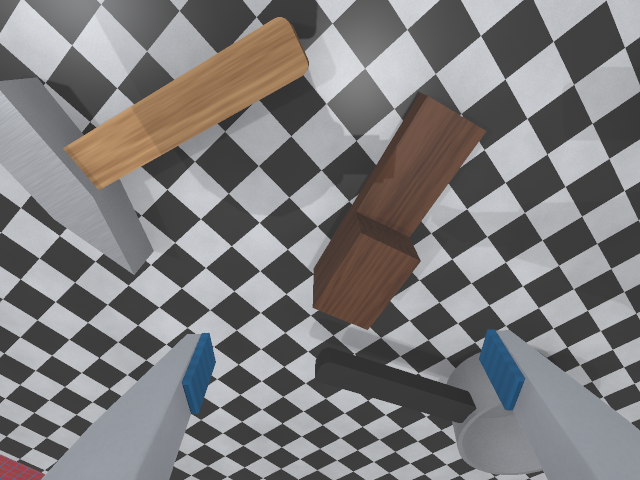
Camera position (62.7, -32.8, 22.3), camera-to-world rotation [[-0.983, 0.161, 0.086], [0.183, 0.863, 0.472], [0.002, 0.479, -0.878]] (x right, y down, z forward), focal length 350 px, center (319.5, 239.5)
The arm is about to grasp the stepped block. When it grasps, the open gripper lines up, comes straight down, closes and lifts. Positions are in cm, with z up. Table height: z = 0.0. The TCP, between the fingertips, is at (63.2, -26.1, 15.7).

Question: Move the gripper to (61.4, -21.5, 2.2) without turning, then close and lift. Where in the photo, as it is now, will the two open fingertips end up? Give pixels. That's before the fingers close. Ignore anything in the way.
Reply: (317, 240) and (422, 238)

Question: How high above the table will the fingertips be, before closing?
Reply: 2.2 cm

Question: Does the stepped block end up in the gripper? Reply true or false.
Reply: true

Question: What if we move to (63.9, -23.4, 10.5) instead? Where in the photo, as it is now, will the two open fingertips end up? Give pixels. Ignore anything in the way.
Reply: (250, 304) and (412, 302)

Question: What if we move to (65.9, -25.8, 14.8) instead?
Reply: (135, 342) and (372, 339)
